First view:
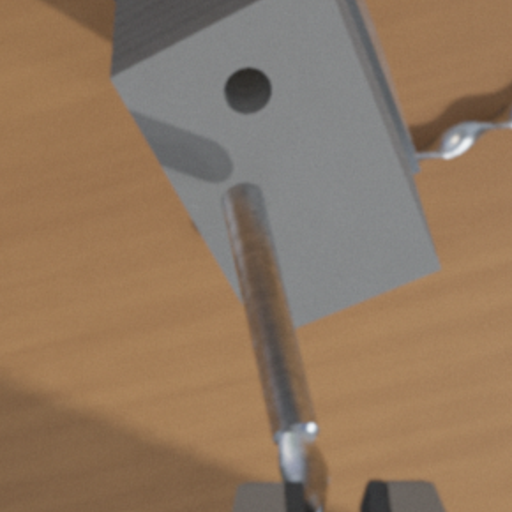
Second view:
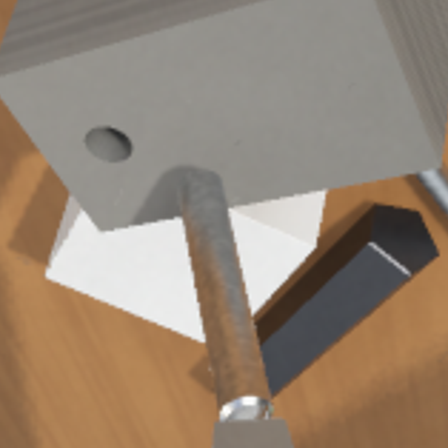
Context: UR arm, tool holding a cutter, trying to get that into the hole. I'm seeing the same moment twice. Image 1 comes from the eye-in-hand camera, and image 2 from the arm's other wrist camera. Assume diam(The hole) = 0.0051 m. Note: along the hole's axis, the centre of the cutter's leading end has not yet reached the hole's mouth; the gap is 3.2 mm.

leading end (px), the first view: (241,194)
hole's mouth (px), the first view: (247,91)
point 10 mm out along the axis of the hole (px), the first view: (253,138)
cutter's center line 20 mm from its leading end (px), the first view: (275,346)
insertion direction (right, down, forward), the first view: [-0.02, -0.74, 0.67]
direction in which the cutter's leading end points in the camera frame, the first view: [-0.16, -0.91, 0.39]
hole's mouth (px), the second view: (108,144)
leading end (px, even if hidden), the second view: (199,185)
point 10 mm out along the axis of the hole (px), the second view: (86,218)
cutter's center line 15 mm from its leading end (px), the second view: (220,288)
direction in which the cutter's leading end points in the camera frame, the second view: [-0.08, -0.81, 0.58]
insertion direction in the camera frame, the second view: [0.23, -0.87, 0.44]
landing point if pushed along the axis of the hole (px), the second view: (205,161)
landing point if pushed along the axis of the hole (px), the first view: (240,179)
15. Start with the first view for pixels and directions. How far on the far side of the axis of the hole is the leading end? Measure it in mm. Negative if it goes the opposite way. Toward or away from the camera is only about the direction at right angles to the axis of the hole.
10.1
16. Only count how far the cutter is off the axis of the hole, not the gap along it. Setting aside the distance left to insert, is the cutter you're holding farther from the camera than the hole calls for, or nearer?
Farther
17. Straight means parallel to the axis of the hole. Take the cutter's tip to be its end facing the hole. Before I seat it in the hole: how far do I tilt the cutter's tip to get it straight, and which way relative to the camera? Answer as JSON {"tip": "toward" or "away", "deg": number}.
{"tip": "away", "deg": 19}
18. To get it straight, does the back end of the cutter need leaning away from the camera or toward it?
Toward the camera
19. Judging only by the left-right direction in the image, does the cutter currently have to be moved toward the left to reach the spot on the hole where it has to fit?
No
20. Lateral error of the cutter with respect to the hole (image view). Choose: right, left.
Left
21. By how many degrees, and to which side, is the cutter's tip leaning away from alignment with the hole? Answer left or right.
6 degrees, left
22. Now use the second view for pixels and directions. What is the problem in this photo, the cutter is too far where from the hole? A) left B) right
B
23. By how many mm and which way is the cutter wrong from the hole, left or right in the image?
10.2 mm right
